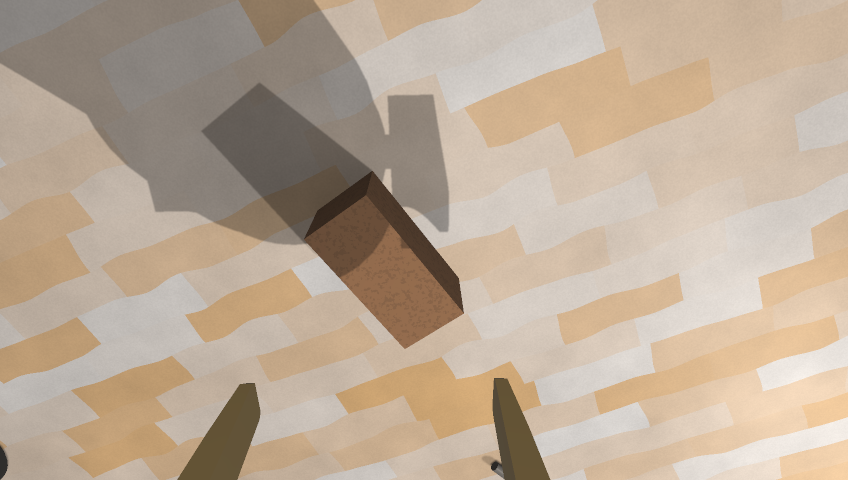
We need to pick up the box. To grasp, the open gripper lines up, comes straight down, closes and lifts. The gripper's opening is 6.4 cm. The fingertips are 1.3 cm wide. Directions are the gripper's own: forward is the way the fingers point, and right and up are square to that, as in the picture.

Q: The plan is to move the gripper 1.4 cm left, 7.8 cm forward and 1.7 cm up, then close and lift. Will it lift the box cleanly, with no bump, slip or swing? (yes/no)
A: yes

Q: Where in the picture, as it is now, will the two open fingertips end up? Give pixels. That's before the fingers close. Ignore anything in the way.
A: [270, 225] and [432, 222]

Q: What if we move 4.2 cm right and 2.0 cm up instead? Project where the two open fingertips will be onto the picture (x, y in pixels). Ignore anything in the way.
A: [409, 332] and [660, 327]

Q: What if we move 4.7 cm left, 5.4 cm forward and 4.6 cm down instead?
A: [196, 393] and [354, 390]
